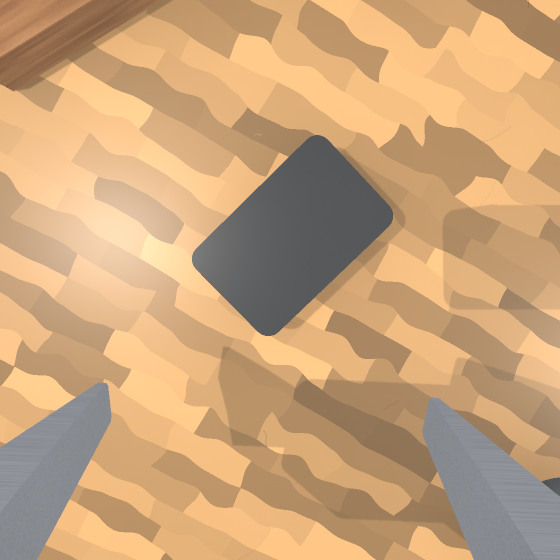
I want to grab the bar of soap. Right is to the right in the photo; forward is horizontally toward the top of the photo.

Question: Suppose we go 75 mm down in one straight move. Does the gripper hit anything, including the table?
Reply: Yes
